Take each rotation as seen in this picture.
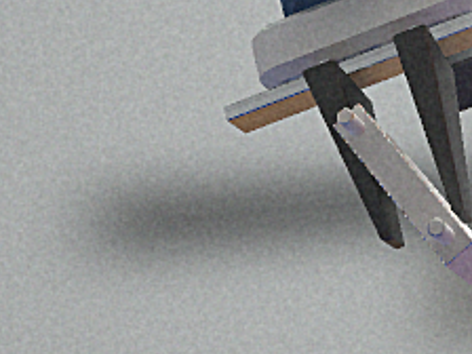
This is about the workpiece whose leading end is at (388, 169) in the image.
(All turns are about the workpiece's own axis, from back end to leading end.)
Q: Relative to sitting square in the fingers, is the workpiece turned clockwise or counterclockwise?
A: Counterclockwise
